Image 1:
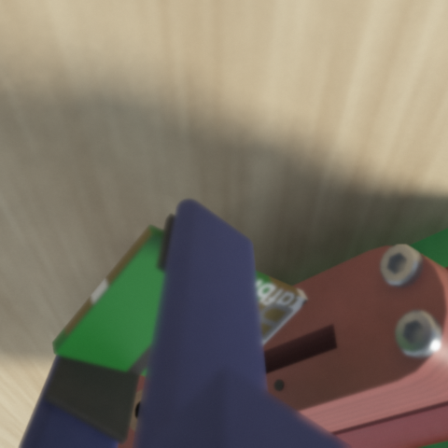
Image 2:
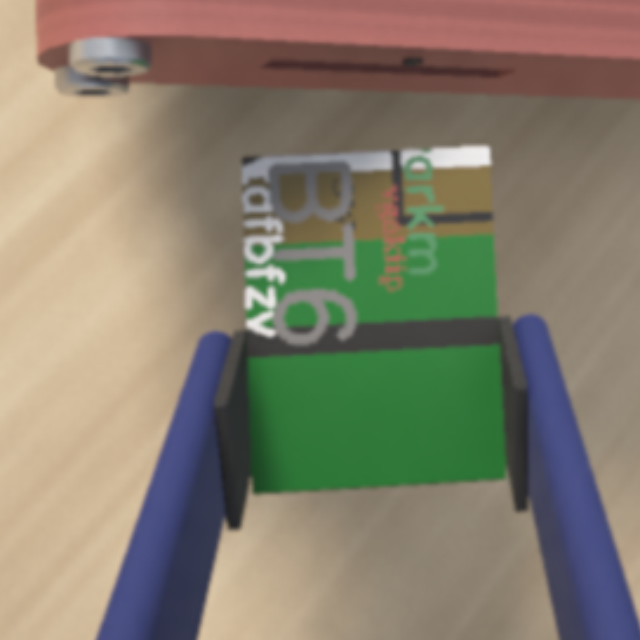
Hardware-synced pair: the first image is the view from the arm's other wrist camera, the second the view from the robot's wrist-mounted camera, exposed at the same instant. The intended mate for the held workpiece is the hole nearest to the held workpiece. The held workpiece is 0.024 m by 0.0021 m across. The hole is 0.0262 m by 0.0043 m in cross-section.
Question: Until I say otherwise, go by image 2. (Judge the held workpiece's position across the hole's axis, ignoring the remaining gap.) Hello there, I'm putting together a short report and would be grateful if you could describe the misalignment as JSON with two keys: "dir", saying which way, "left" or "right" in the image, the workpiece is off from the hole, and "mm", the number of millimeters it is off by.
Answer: {"dir": "left", "mm": 3}
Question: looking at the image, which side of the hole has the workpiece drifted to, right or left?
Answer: left
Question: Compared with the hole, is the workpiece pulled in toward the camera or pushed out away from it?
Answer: Pulled in
